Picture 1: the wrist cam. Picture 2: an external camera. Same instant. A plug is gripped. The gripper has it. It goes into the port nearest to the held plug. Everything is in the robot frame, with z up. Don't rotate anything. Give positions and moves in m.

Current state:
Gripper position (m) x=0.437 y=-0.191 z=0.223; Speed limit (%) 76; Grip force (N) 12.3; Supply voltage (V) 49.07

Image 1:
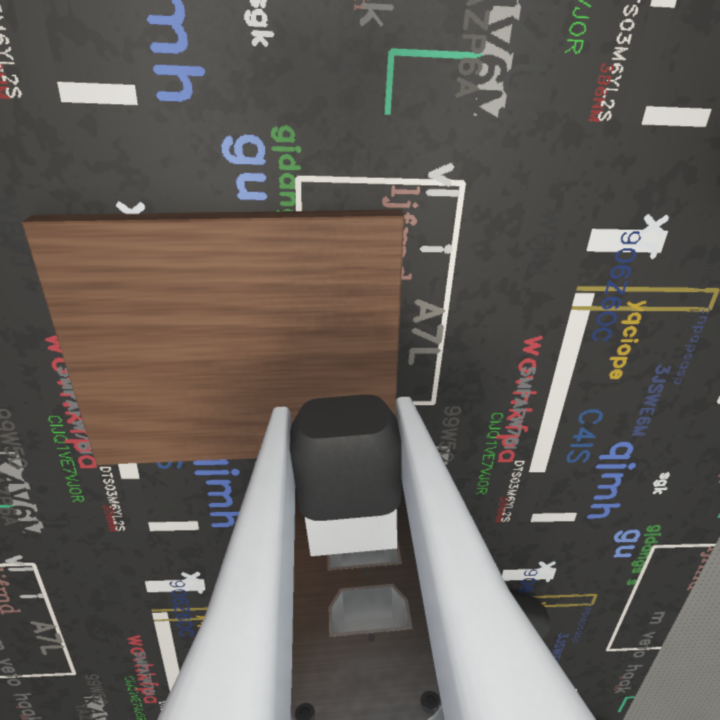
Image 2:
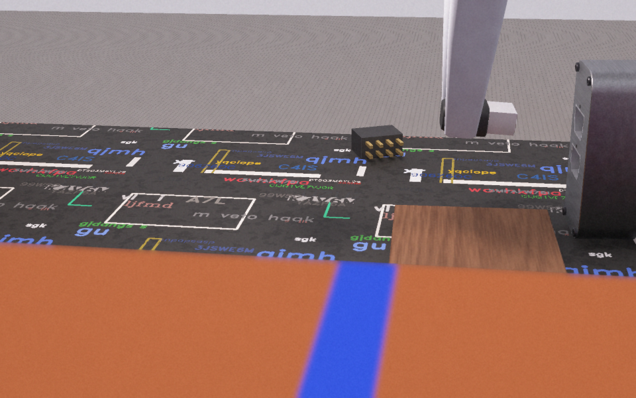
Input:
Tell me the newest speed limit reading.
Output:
76%

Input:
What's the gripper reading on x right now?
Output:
0.437
